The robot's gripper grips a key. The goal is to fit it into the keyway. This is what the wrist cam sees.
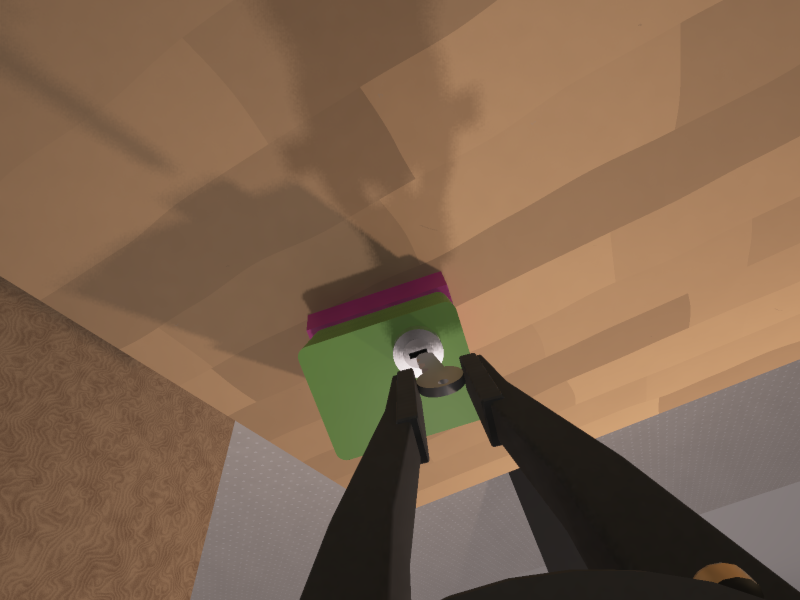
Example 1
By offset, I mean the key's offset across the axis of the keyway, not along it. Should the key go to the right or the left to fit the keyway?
It should go to the left.
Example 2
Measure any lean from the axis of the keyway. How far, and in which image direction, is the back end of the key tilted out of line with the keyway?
9° to the right
